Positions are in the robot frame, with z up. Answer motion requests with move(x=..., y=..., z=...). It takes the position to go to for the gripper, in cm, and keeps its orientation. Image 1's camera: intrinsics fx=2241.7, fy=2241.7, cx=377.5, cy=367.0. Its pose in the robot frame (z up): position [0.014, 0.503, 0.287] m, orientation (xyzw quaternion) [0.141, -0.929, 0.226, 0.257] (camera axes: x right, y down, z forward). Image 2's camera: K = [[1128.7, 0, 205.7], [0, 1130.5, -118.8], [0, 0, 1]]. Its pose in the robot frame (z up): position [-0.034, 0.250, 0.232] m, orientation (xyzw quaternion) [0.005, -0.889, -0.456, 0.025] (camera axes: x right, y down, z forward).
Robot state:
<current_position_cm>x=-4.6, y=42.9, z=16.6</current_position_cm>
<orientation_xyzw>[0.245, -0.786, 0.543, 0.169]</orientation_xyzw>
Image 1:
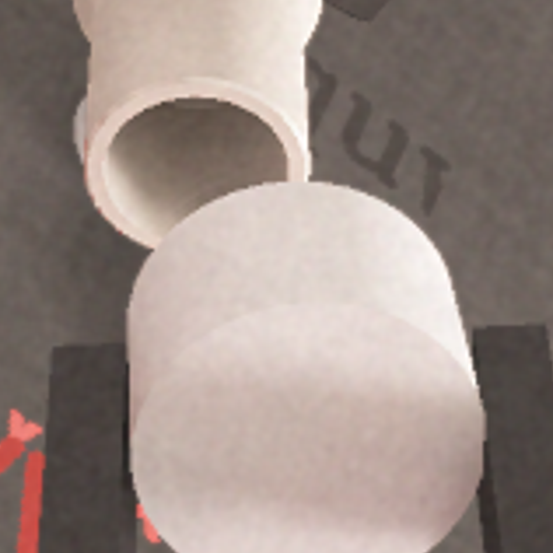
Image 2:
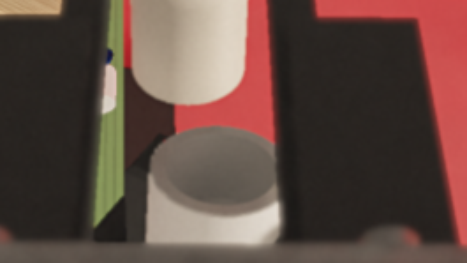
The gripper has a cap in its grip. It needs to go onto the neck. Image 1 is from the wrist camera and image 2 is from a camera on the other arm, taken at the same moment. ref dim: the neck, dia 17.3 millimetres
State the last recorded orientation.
[0.245, -0.786, 0.543, 0.169]
